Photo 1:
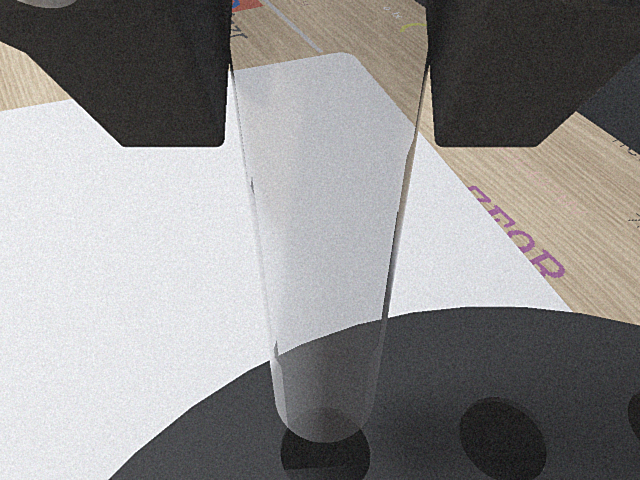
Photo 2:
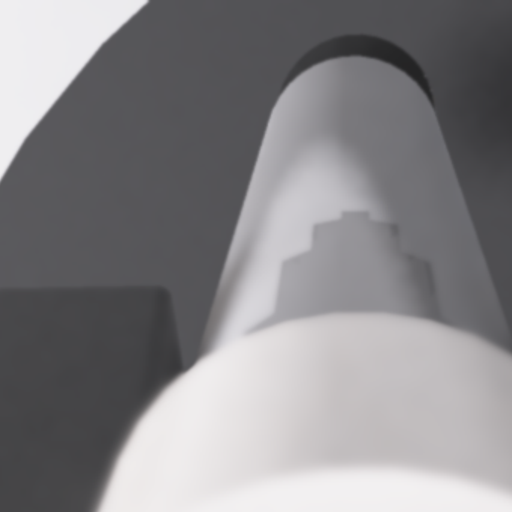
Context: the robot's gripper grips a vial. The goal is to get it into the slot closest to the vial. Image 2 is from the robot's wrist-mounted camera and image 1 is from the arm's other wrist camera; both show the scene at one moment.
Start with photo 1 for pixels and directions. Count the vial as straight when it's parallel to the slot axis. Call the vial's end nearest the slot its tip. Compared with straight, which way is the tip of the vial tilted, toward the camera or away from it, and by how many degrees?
Away from the camera, 2.1°
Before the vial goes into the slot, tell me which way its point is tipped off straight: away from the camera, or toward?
Away
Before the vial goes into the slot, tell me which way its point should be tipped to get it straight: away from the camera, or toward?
Toward
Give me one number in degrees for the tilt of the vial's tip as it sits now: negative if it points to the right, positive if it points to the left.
-1.6°
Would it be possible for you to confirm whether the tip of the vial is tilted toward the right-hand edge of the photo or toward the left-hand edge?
It is tilted toward the right-hand edge.
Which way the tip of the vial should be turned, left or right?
It should be turned to the left.
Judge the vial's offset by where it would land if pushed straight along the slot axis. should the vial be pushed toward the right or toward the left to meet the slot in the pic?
toward the right
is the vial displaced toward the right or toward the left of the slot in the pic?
toward the left
